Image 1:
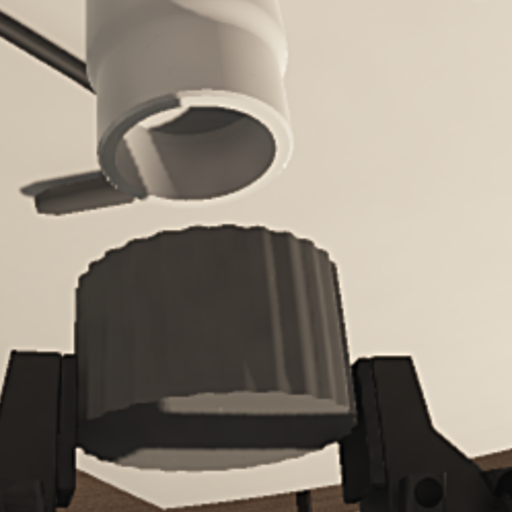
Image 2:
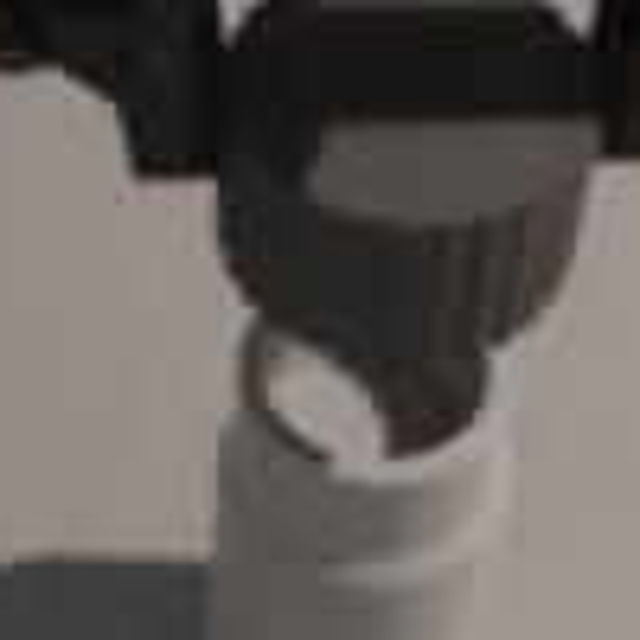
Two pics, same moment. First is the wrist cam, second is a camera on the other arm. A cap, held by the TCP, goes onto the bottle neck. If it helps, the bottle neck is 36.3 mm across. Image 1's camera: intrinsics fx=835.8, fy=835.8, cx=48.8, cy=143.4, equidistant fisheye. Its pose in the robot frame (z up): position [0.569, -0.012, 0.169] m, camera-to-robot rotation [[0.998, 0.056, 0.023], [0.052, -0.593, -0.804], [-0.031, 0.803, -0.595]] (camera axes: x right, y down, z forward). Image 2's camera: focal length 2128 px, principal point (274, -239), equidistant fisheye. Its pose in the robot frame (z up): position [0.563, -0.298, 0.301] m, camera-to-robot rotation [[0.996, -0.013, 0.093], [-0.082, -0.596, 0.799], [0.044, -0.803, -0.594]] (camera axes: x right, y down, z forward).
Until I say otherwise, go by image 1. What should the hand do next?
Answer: It's lined up and straight, so push it straight on.
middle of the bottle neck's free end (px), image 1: (196, 157)
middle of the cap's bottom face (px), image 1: (207, 291)
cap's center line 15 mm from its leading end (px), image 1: (212, 376)
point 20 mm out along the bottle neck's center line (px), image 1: (203, 252)
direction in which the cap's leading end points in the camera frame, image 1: [0.03, -0.81, 0.59]
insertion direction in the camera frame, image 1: [0.03, -0.80, 0.59]
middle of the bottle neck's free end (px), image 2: (377, 367)
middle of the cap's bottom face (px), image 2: (394, 226)
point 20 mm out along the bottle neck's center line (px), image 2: (390, 268)
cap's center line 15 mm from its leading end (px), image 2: (405, 141)
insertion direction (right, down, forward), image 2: [-0.04, 0.80, 0.59]
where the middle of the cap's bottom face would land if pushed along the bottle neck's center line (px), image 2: (376, 364)
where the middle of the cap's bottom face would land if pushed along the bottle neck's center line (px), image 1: (196, 155)
